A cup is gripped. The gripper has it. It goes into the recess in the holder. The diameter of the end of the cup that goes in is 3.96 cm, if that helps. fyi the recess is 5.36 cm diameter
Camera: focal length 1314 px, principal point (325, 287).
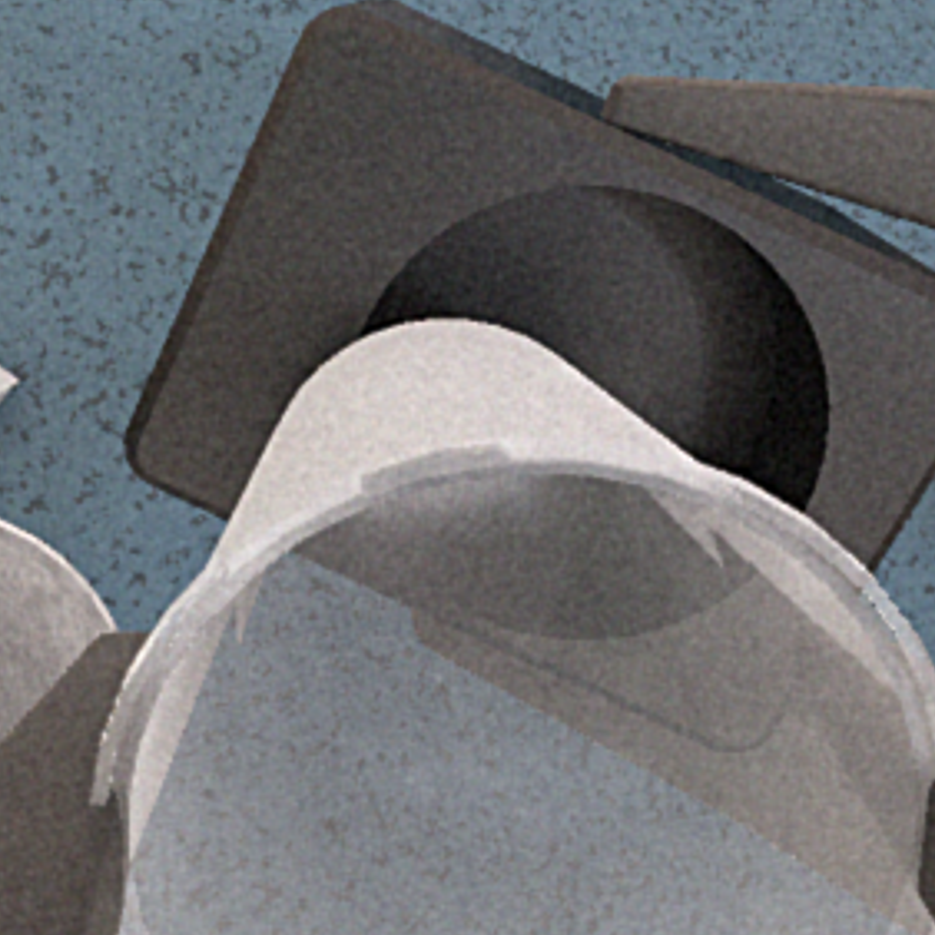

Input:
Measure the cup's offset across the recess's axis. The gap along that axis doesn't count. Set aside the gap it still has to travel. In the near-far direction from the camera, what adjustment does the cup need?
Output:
Move it nearer the camera.
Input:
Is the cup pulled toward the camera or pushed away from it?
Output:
pushed
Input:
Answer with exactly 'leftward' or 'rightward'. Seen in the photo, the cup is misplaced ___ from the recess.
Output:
leftward
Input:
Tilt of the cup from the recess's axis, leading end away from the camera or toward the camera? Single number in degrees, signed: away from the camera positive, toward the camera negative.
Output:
-2
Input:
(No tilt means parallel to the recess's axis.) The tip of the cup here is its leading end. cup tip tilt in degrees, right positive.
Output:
-6
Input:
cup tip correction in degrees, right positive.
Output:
6
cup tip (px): (442, 488)
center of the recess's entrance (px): (582, 422)
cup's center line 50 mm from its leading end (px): (503, 754)
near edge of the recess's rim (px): (561, 187)
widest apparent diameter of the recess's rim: 484 px
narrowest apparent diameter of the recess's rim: 451 px
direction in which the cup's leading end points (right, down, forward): [-0.01, -0.25, 0.97]
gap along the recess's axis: 3.2 mm
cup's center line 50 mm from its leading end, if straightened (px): (431, 739)
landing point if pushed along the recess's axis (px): (442, 478)
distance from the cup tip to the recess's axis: 17.0 mm
